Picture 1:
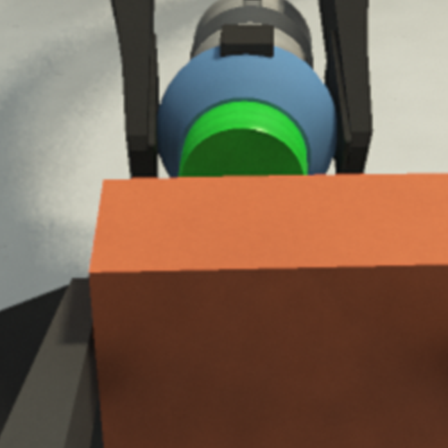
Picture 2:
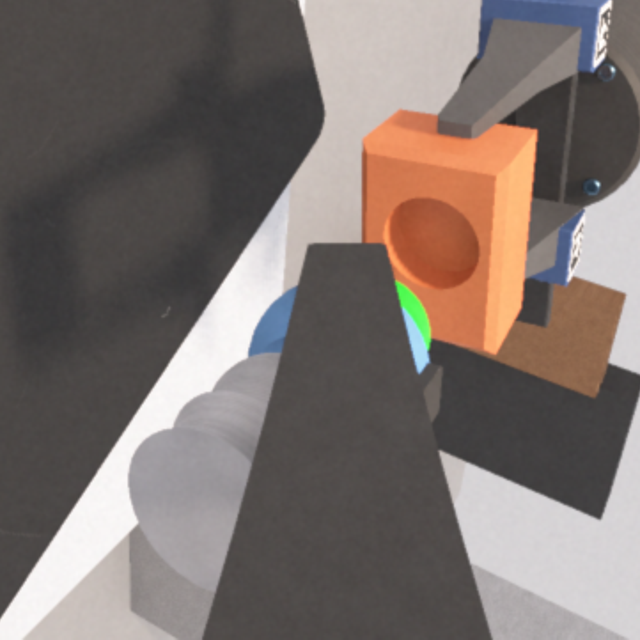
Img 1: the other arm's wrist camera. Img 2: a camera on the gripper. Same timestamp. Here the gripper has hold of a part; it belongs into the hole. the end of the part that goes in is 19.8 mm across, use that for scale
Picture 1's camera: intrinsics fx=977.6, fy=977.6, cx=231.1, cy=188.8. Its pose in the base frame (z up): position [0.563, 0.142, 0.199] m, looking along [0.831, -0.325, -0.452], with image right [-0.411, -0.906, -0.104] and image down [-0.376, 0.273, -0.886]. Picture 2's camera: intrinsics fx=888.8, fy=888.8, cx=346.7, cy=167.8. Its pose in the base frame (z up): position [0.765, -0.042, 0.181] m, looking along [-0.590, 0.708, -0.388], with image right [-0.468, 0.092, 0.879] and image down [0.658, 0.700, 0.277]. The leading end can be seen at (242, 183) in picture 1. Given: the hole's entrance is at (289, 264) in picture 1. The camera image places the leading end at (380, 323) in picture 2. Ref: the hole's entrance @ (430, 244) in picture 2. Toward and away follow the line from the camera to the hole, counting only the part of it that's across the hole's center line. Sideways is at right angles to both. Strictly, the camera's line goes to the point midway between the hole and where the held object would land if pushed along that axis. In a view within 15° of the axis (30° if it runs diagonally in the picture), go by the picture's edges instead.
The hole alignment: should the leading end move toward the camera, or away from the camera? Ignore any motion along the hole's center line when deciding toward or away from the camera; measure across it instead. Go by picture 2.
toward
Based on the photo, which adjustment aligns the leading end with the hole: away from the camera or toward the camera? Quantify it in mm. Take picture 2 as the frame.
toward, 4.7 mm
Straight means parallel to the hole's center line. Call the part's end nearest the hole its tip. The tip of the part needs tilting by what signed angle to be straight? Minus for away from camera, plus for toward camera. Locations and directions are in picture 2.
+4°
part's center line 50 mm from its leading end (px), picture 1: (251, 59)
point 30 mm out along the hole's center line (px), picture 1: (272, 157)
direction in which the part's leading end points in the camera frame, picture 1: [-0.05, 0.49, -0.87]
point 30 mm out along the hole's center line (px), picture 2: (369, 318)
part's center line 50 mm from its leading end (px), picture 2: (231, 484)
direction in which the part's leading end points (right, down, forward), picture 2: [0.42, -0.28, 0.86]
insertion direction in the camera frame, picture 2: [0.43, -0.36, 0.83]
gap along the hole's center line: 23.3 mm
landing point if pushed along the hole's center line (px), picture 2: (425, 265)
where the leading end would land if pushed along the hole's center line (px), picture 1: (251, 270)
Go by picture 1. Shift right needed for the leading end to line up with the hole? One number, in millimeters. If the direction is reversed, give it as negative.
5.1
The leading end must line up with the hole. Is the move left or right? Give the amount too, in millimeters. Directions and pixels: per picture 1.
right, 5.1 mm
